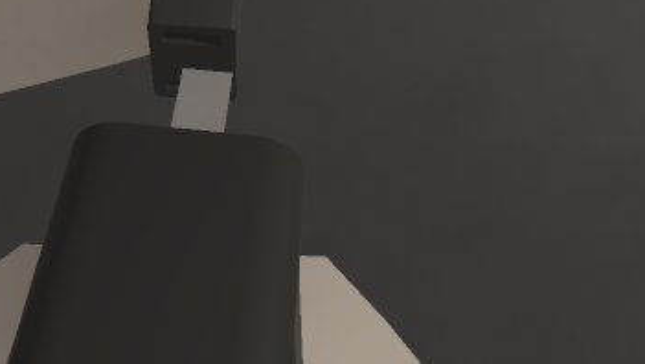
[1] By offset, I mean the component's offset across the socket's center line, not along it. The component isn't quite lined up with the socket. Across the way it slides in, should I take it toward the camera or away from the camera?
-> toward
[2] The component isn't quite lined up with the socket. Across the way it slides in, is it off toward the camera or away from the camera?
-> away
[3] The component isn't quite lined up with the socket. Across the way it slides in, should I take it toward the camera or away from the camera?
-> toward
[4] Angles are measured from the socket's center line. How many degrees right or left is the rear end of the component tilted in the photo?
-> 3.6° left.
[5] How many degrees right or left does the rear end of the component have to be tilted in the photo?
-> 3.6° right.
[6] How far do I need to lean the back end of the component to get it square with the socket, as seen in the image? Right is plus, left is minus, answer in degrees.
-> 3.6°
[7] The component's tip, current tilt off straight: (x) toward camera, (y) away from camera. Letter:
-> y
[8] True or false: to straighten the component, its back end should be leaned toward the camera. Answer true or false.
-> false
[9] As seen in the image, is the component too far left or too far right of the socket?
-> Too far right
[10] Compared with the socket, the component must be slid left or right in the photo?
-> Left
